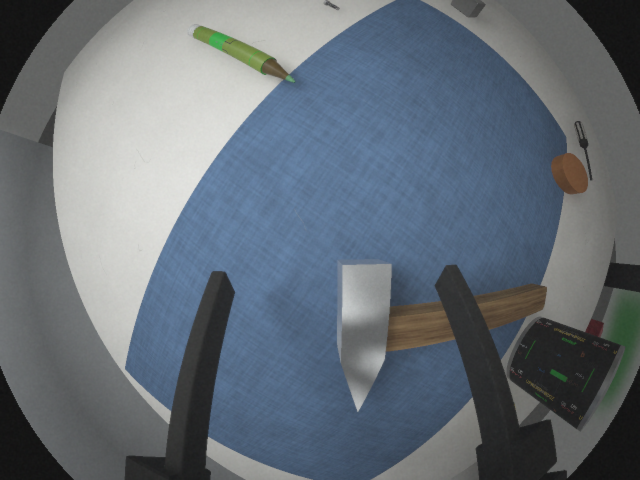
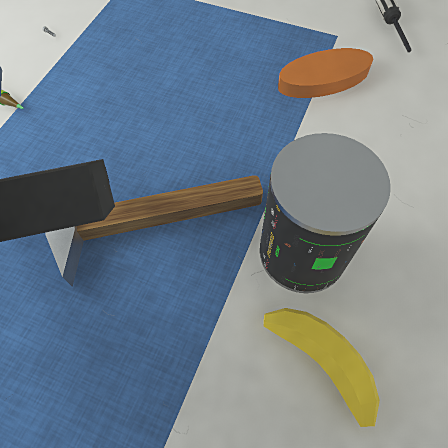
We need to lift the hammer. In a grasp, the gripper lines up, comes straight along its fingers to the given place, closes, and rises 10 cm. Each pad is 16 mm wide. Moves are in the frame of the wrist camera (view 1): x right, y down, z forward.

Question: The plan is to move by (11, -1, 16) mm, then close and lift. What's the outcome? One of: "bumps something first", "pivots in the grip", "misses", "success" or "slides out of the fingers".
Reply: success

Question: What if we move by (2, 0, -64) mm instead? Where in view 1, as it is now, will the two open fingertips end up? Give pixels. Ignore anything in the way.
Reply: (128, 333) and (552, 305)

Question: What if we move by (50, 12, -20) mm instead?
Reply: (343, 326) and (524, 295)

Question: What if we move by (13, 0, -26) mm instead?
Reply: (236, 296) and (492, 281)
